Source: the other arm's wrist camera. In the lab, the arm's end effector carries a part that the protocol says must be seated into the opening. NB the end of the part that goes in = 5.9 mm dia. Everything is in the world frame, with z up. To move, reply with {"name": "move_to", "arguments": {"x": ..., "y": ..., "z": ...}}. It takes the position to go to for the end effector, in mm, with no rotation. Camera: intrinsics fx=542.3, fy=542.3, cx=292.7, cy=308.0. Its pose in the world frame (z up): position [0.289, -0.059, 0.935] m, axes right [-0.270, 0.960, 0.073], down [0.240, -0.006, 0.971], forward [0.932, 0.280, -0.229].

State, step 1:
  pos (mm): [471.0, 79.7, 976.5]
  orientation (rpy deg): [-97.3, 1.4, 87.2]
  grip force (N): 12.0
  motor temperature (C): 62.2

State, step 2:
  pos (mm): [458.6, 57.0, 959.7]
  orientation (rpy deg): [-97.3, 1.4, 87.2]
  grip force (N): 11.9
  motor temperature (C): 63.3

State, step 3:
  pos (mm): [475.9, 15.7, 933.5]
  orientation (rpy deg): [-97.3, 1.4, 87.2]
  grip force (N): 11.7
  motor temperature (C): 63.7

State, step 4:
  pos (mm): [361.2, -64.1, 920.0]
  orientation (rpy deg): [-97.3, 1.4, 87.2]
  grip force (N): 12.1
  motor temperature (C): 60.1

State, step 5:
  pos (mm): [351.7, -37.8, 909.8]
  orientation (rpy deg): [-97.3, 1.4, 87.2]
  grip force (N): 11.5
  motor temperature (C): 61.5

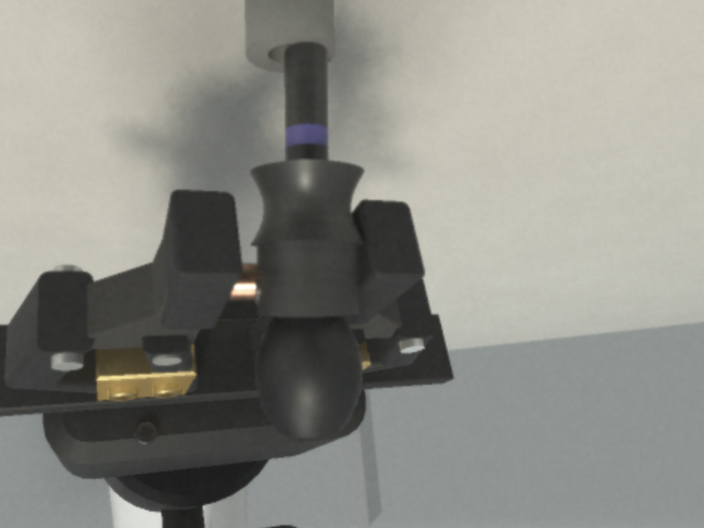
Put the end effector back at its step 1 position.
{"name": "move_to", "arguments": {"x": 471.0, "y": 79.7, "z": 976.5}}
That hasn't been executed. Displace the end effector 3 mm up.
{"name": "move_to", "arguments": {"x": 351.7, "y": -37.8, "z": 912.8}}
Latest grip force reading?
11.5 N
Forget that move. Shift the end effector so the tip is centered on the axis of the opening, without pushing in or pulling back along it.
{"name": "move_to", "arguments": {"x": 353.6, "y": -39.5, "z": 909.3}}
